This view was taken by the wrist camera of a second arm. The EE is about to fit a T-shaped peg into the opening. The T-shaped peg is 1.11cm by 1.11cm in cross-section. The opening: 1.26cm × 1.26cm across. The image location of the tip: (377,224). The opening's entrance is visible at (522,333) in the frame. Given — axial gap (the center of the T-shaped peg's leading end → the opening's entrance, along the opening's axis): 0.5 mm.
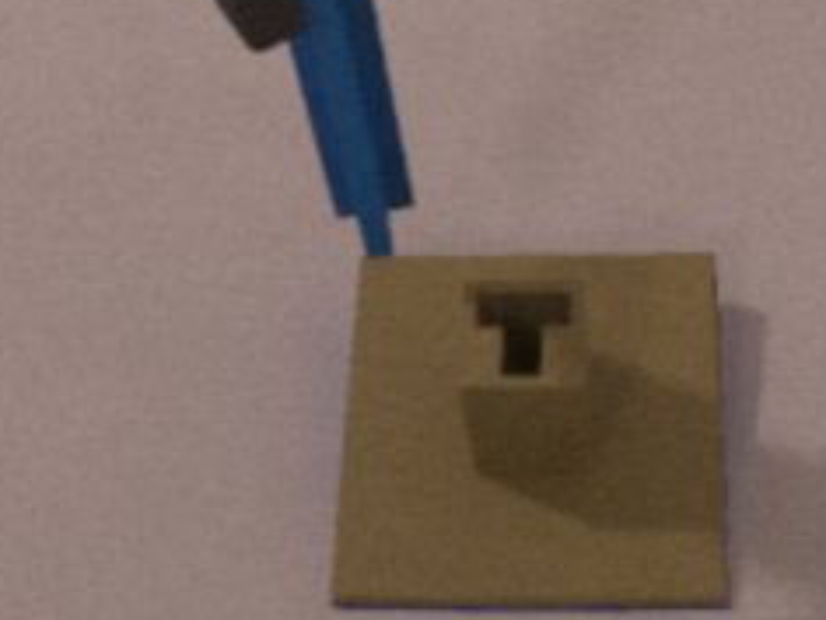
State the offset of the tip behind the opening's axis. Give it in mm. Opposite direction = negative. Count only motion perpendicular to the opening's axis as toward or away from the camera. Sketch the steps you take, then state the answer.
Tip at (377,224), opening at (522,333)
Gap along the axis ≈ 0.5 mm
Pushed straight in, it lands at (377,226)
Its miss has a component of 131.9 px away from the viewer
Scale that way ≈ 6.25 px/mm
Offset = 131.9 / 6.25 = 21.1 mm
Final answer: +21.1

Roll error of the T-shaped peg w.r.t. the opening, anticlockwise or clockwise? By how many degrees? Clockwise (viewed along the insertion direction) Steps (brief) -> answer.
Across its tip, its midline runs from (337,230) to (416,218)
Matched to the opening, that would run from (337,224) to (416,224)
So it's rolled about 10° anticlockwise
Final answer: Anticlockwise, 10°

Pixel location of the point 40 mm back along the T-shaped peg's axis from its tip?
(331,37)

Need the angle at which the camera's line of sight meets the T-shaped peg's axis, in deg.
35°
